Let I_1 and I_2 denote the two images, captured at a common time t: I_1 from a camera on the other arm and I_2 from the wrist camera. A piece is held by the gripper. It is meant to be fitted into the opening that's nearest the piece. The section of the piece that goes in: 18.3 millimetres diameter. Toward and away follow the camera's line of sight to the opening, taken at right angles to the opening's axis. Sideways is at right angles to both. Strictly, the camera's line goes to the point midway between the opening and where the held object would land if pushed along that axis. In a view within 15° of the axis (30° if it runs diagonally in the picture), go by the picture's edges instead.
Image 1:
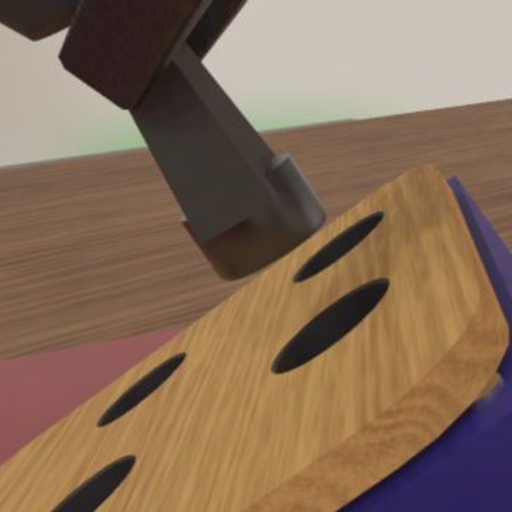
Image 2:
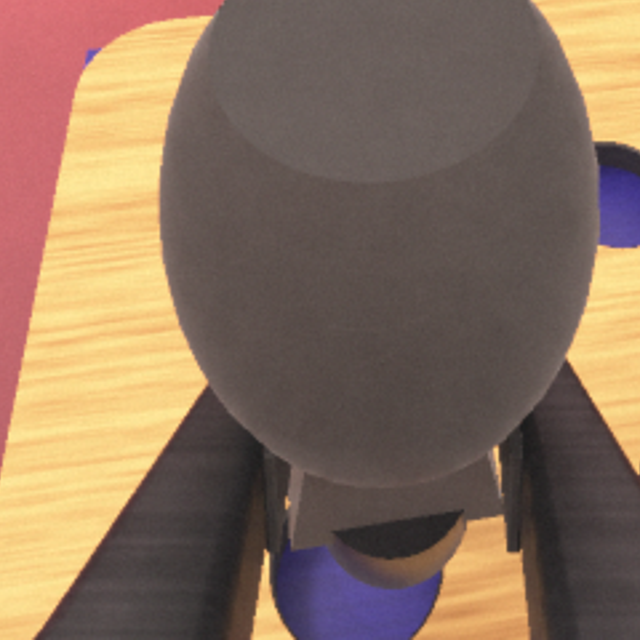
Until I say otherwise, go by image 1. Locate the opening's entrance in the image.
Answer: x=330, y=324

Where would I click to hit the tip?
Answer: x=275, y=248

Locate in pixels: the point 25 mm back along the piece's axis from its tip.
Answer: x=173, y=94

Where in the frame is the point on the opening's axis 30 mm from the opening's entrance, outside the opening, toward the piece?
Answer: x=192, y=156

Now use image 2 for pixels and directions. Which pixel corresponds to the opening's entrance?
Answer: x=357, y=557

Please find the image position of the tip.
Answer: x=393, y=498

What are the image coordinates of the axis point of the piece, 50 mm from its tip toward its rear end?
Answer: x=384, y=281

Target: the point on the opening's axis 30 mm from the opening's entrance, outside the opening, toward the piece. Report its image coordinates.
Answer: x=347, y=428

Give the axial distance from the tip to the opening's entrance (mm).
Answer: 13 mm

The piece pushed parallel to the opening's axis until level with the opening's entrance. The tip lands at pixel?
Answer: x=395, y=549

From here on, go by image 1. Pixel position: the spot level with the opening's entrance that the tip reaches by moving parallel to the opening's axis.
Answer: x=330, y=315

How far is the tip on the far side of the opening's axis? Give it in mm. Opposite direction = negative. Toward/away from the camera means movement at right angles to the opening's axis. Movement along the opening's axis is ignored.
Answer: 5

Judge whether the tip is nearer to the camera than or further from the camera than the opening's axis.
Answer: further

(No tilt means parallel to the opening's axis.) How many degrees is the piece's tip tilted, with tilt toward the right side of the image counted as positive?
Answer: -6°

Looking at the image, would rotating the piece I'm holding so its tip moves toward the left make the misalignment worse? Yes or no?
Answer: Yes

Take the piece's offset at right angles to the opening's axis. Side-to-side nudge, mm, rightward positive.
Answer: -1 mm

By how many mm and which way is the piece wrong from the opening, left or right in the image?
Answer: 1 mm right
